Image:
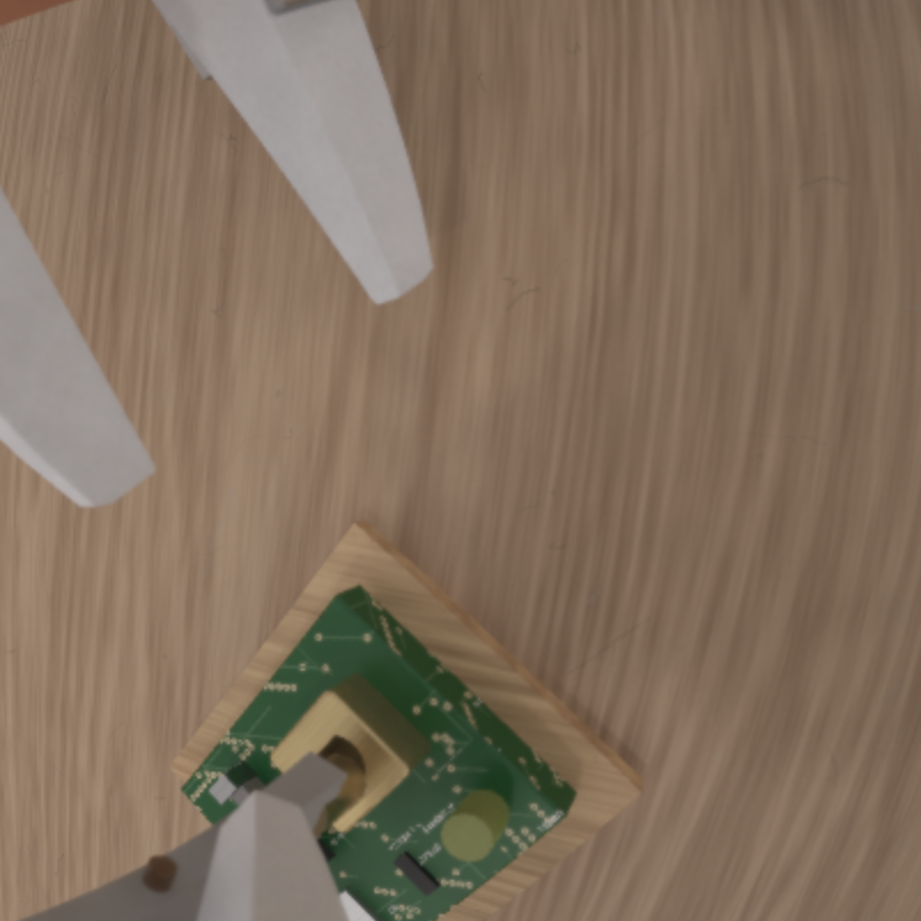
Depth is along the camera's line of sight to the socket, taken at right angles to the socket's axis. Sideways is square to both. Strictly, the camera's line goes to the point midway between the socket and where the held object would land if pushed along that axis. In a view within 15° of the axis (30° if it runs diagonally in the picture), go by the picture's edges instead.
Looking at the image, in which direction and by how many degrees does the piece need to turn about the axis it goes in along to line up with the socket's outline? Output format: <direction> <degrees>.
clockwise 17

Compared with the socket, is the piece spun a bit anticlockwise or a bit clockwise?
anticlockwise

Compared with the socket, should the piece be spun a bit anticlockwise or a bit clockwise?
clockwise

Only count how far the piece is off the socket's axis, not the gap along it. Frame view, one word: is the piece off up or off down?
down

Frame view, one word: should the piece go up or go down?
up
